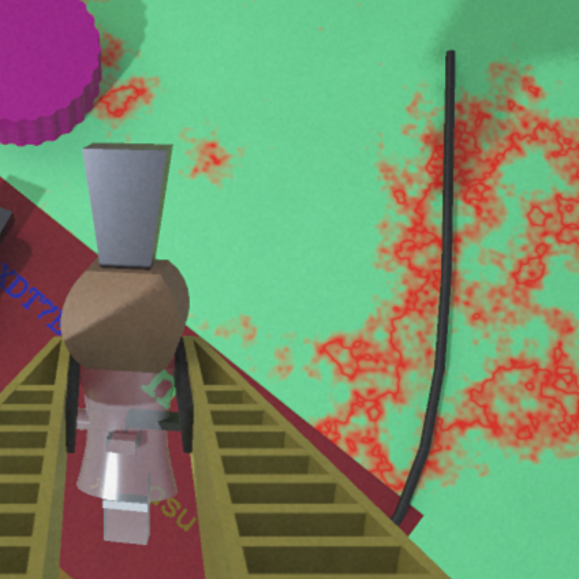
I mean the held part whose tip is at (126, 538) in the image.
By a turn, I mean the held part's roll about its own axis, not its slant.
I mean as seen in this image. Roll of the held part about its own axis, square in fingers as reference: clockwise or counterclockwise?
clockwise
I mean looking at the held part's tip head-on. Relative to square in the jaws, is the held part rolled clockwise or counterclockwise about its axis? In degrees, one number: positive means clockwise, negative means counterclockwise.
-10.9
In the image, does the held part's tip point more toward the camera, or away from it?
away
